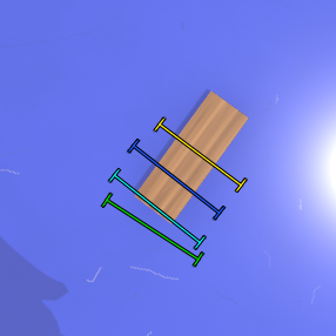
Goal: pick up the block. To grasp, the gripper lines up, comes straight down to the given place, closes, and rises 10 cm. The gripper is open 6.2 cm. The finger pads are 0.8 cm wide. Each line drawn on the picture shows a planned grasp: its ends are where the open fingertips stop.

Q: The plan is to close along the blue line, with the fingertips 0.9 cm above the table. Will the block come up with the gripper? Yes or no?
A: Yes
